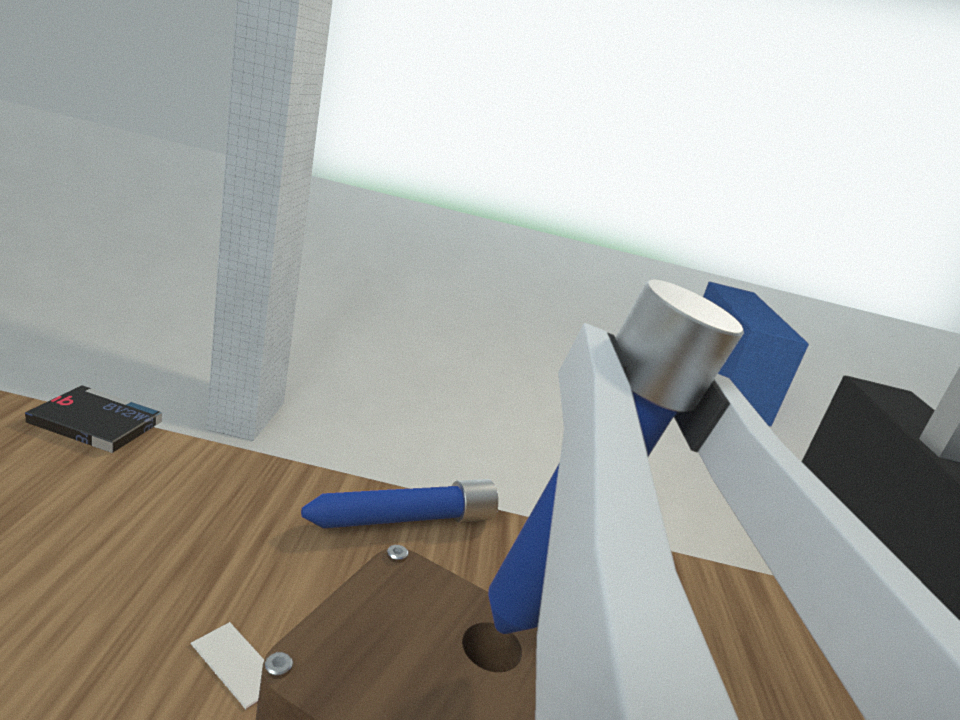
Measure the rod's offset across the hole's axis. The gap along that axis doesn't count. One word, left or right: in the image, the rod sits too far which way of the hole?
right

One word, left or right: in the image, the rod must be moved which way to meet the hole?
left

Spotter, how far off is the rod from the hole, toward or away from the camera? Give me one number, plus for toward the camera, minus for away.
+2.6 mm

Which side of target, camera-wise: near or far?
Near.

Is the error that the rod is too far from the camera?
No

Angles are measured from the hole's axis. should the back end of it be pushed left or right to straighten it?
left

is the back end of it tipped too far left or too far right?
right

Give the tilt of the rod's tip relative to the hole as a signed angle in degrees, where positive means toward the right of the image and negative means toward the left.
-10°
